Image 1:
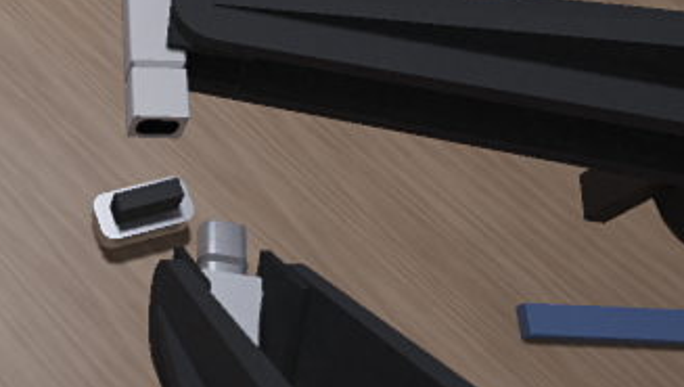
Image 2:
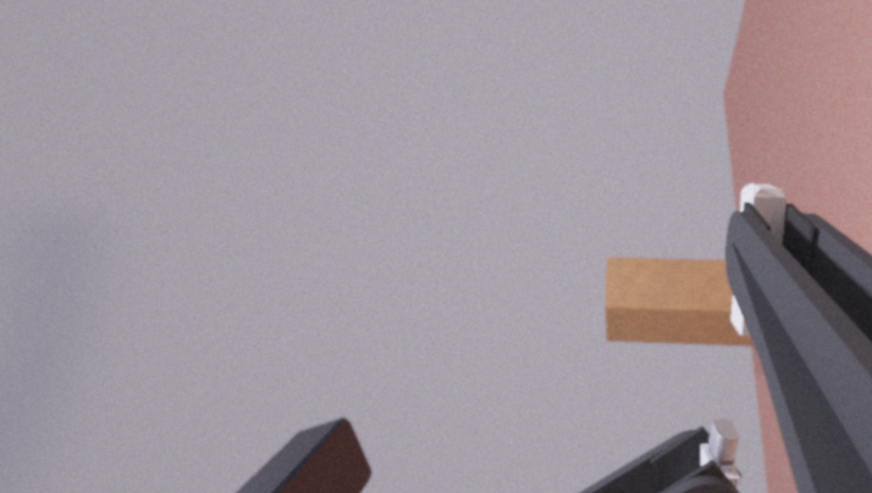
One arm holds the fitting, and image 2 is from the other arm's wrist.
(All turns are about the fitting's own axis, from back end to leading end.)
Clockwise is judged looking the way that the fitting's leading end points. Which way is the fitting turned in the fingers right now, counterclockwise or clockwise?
Clockwise
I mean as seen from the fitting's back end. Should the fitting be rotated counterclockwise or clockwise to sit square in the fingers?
Counterclockwise
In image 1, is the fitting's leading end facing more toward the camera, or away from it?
Away
